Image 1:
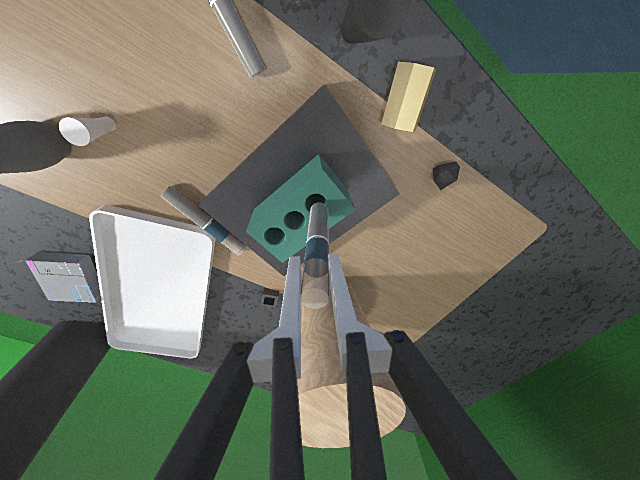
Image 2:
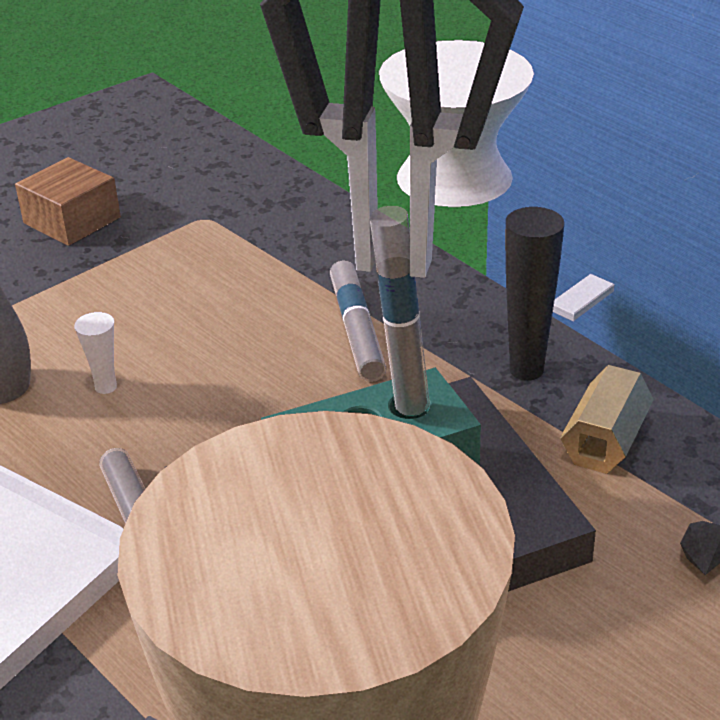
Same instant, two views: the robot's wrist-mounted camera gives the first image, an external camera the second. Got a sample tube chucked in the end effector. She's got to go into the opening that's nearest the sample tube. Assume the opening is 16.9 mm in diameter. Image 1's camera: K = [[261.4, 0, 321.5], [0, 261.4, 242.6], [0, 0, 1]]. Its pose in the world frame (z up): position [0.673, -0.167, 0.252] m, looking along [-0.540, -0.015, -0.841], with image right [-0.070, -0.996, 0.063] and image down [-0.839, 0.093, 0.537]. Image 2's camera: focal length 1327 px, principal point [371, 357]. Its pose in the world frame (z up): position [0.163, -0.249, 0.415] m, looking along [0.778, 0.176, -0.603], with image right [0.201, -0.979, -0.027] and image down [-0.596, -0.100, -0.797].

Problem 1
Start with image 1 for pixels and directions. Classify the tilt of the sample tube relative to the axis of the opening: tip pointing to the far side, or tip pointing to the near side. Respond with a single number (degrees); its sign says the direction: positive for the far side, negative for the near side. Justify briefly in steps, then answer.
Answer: Tip at [319, 210]
50 mm back along its center line: [317, 247]
If it were straight, that would be at [323, 244]
The difference has a component of 2.2 px to the far side
At about 1.33 px/mm, that's 2.2 / 1.33 = 1.7 mm
Its rear end leans asin(1.7 / 50) = 2° that way, so its tip points to the near side
=> -2
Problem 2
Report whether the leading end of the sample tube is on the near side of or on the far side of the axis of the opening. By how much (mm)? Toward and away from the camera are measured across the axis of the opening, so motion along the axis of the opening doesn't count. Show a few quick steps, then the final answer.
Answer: Image 1: tip at [319, 210], opening at [316, 204]
Image 2: tip at [412, 405], opening at [409, 405]
Let g be the gap along the axis, d the offset away from image 1's camera, and s the offset to the right in image 1
s ≈ 2.0 mm
In image 1 it looks 5.0 mm out along the axis: 0.41 g + 0.91 d - 0.01 s = 5.0
In image 2 it looks -0.3 mm out along the axis: 0.77 g - 0.62 d - 0.1 s = -0.3
Solving: g = 3.2 mm, d = 4.1 mm
=> far side, 4.1 mm
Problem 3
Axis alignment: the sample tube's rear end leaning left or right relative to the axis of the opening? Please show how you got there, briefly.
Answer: Tip at [319, 210]
50 mm back along its center line: [317, 247]
If it were straight, that would be at [323, 244]
The difference has a component of 6.8 px left
At about 1.6 px/mm, that's 6.8 / 1.6 = 4.2 mm
Its rear end leans asin(4.2 / 50) = 5° that way, so its tip points right
=> left
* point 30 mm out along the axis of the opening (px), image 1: [318, 222]
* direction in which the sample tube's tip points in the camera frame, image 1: [0.02, -0.57, 0.82]
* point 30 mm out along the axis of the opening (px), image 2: [408, 347]
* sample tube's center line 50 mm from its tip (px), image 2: [400, 309]
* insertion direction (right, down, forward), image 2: [0.03, 0.80, 0.60]
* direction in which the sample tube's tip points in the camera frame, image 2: [0.12, 0.78, 0.61]
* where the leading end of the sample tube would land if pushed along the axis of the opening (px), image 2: [412, 411]
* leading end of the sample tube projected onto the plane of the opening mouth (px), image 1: [319, 208]
